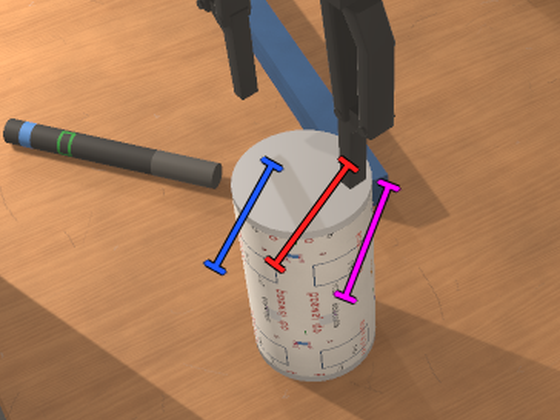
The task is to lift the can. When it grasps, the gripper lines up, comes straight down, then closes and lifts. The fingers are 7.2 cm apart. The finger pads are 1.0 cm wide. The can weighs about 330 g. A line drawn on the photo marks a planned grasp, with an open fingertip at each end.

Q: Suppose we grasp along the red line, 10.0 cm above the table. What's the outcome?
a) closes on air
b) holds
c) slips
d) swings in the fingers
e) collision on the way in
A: b
